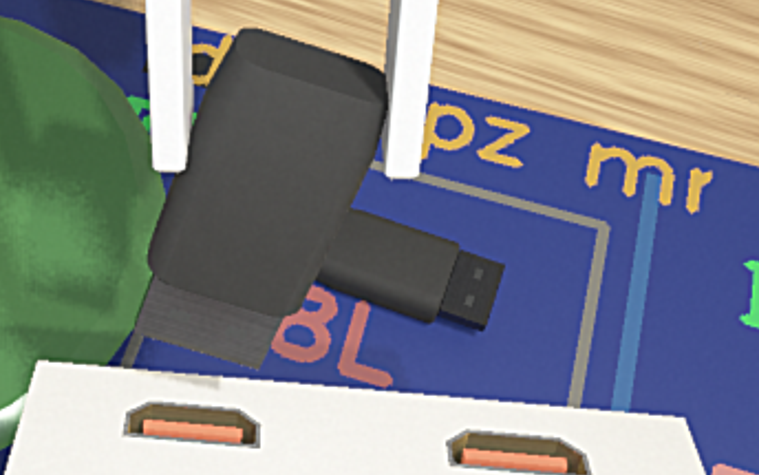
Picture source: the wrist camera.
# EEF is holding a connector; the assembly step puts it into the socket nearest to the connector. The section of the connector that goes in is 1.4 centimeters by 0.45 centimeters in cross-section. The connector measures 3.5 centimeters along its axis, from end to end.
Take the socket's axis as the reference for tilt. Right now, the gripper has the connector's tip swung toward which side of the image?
Left
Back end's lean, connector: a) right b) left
a
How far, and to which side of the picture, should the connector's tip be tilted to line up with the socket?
15° to the right
